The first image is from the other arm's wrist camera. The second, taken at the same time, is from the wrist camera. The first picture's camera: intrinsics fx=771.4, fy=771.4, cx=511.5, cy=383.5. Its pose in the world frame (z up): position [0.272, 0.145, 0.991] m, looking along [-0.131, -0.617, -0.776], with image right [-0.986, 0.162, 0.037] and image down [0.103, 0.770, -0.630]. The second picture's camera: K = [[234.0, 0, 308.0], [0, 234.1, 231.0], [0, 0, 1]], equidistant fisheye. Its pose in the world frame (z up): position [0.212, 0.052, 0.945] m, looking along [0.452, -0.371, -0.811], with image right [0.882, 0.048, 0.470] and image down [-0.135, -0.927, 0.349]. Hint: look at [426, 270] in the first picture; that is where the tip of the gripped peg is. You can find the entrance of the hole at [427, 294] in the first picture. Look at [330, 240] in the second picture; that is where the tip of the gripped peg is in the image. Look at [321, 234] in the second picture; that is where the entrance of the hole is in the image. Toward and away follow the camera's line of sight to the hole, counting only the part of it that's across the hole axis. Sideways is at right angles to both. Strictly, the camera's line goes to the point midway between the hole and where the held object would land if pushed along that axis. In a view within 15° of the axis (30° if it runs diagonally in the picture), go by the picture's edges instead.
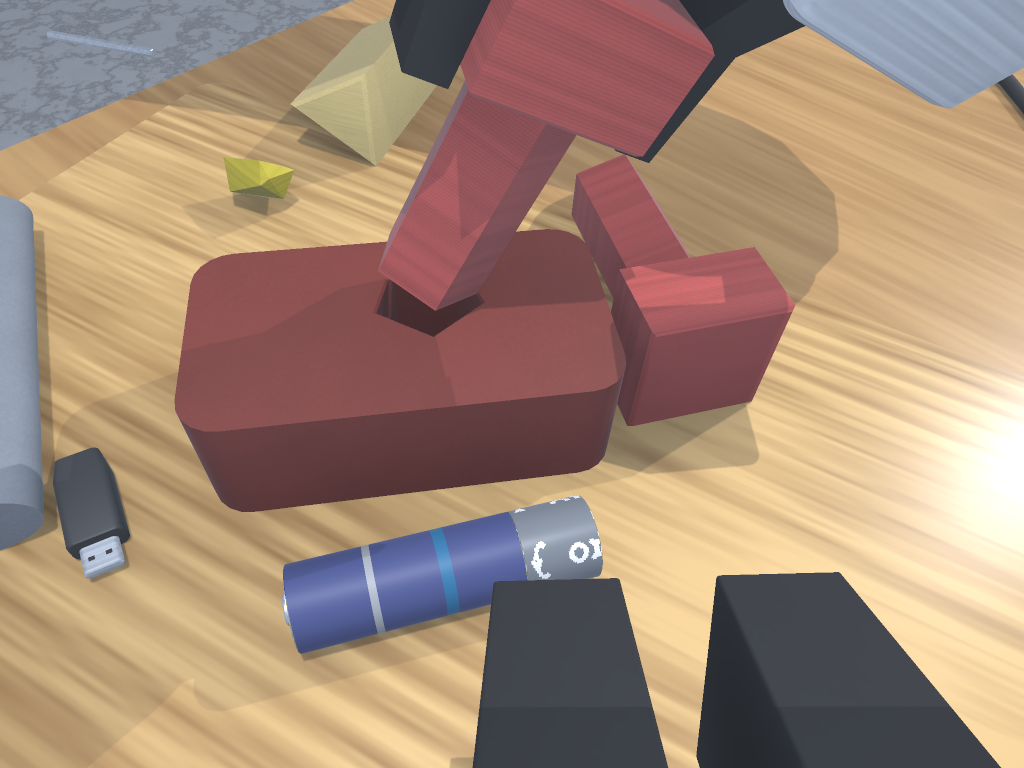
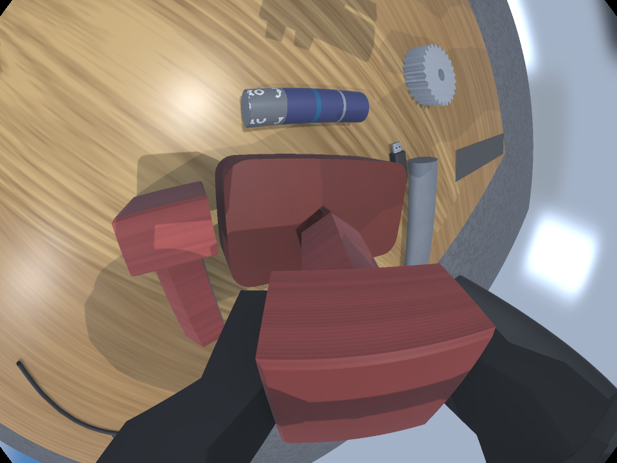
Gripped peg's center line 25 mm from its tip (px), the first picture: [473, 186]
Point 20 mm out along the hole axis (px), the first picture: [423, 228]
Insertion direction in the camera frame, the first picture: [-0.04, 0.63, 0.78]
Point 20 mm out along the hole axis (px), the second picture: [347, 252]
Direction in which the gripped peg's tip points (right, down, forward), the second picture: [-0.03, -0.38, 0.92]
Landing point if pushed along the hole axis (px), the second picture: [321, 234]
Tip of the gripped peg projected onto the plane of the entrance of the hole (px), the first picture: [428, 294]
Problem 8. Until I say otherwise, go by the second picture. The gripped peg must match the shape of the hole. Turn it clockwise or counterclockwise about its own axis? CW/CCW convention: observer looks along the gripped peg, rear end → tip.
Clockwise
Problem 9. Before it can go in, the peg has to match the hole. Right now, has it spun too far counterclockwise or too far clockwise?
counterclockwise
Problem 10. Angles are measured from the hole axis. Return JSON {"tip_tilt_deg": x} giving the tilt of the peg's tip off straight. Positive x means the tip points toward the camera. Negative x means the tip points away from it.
{"tip_tilt_deg": -21}
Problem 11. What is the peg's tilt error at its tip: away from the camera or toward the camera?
The tip is off by 21° away from the camera.
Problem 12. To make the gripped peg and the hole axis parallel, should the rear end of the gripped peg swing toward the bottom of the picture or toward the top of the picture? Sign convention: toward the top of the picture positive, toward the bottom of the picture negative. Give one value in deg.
16
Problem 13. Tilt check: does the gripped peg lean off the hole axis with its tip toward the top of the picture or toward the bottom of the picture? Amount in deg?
16 deg up
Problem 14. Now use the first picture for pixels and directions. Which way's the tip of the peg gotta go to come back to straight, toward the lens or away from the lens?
Away
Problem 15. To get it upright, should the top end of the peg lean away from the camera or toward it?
toward
